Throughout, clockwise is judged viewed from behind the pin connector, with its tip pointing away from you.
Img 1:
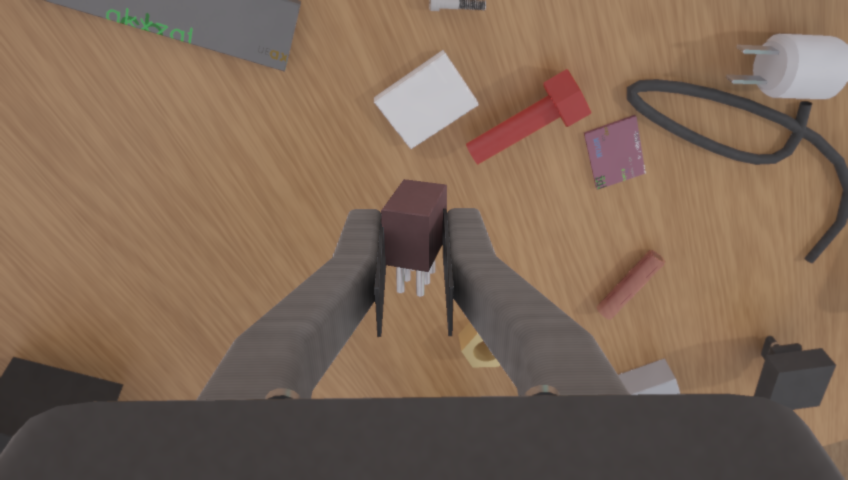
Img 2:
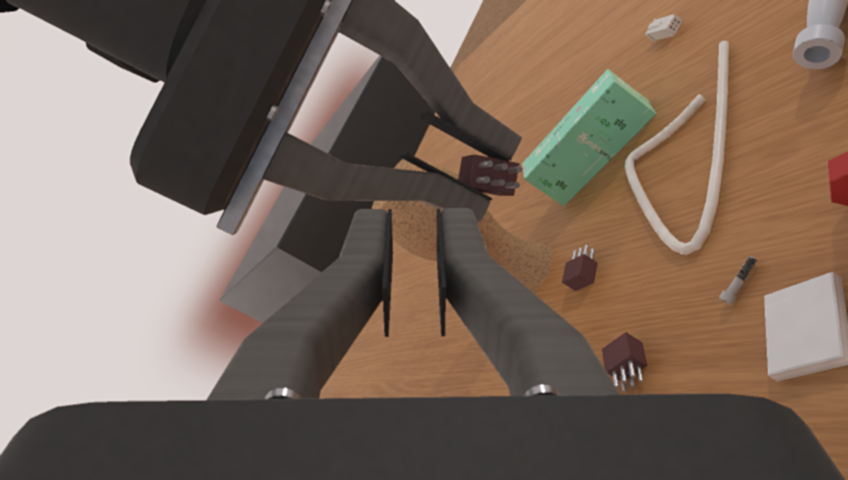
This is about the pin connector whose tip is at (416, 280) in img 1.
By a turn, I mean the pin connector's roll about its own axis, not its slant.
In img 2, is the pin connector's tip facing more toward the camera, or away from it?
toward
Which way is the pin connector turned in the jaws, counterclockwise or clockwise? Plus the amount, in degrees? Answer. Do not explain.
clockwise, 17°
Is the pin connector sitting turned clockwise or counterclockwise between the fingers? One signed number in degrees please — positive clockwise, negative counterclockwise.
17
